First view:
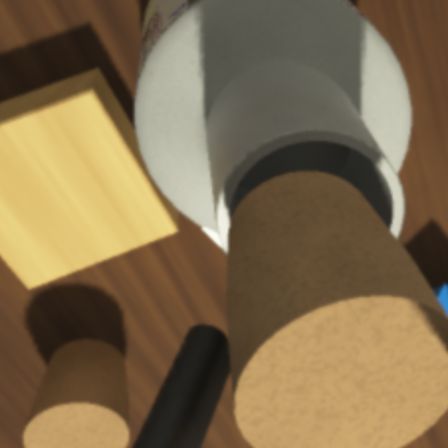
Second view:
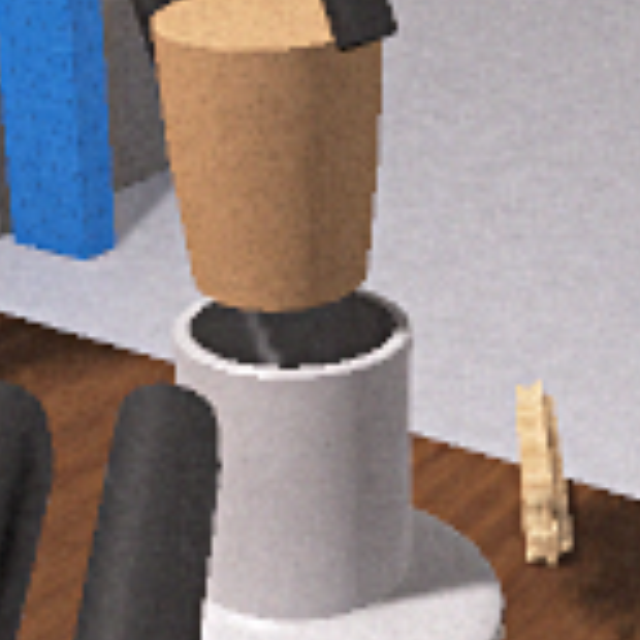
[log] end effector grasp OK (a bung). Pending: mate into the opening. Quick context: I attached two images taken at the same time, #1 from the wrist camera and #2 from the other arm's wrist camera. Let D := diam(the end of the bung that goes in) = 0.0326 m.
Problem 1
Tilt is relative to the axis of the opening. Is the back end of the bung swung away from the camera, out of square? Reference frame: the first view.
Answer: Yes

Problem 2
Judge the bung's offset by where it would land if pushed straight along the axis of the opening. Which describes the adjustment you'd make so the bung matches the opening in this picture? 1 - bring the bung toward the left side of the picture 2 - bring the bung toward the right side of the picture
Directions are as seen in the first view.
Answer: 2

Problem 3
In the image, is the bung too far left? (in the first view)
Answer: Yes

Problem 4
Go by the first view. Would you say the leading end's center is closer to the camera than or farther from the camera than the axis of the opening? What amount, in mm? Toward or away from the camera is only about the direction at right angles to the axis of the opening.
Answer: 1.3 mm closer

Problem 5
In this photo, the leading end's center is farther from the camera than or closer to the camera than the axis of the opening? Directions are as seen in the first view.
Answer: Closer

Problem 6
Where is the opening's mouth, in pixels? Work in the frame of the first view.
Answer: (314, 218)

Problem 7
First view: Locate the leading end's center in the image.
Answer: (303, 236)

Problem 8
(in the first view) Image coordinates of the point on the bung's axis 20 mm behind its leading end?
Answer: (325, 299)

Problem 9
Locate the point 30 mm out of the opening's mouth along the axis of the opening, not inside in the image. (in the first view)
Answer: (344, 301)

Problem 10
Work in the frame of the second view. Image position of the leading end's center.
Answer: (280, 272)

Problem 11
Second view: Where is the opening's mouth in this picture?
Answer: (292, 324)

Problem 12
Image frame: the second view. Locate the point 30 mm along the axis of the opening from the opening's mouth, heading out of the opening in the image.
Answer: (289, 142)

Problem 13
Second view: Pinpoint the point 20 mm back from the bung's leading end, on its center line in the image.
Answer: (274, 153)

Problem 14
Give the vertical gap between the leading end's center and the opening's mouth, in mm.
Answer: 7.7

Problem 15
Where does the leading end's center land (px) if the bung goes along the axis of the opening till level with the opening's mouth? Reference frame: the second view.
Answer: (281, 316)

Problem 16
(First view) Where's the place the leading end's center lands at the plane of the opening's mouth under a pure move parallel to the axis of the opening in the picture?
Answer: (297, 217)
